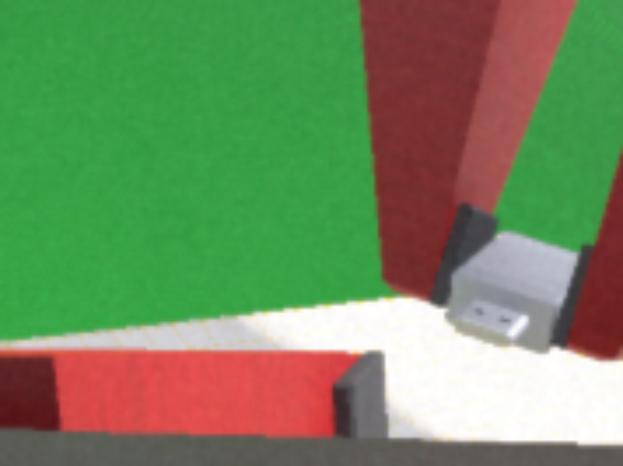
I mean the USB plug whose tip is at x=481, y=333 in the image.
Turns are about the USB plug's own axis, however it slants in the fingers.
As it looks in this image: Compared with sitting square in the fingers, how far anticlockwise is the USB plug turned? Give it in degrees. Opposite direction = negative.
1

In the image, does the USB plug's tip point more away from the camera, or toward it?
Toward
